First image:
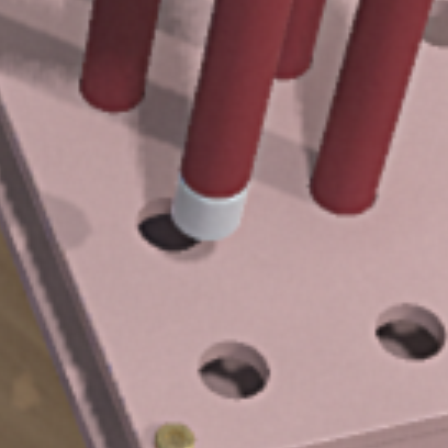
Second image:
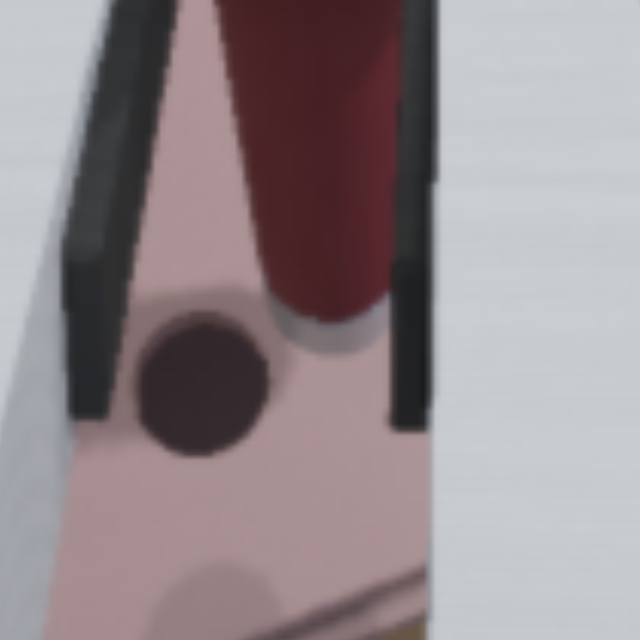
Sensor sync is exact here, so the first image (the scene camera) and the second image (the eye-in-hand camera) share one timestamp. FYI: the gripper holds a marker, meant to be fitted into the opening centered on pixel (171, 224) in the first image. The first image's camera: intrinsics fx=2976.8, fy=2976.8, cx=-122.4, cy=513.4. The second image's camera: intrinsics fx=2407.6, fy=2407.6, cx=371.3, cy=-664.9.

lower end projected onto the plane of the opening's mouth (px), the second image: (338, 338)
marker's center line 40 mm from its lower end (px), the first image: (240, 57)
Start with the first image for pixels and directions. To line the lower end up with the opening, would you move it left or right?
left
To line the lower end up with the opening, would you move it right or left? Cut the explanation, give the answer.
left
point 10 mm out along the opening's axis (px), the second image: (192, 355)
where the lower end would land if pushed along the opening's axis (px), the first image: (191, 280)
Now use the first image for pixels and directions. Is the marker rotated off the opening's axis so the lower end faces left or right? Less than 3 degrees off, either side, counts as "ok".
ok
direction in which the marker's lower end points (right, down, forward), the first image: [-0.05, 0.54, 0.84]
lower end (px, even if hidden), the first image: (205, 216)
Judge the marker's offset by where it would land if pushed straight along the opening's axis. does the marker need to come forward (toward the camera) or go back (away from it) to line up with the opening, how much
back, 11.4 mm
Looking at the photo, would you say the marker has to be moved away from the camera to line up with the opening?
Yes
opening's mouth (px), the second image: (200, 382)
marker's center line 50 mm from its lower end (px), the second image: (318, 82)
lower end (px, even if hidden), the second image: (334, 285)
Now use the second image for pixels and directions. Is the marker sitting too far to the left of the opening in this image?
No
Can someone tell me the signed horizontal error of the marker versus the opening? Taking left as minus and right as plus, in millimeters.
+12.1 mm
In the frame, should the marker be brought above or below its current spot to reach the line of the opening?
Below
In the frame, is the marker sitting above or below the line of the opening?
Above
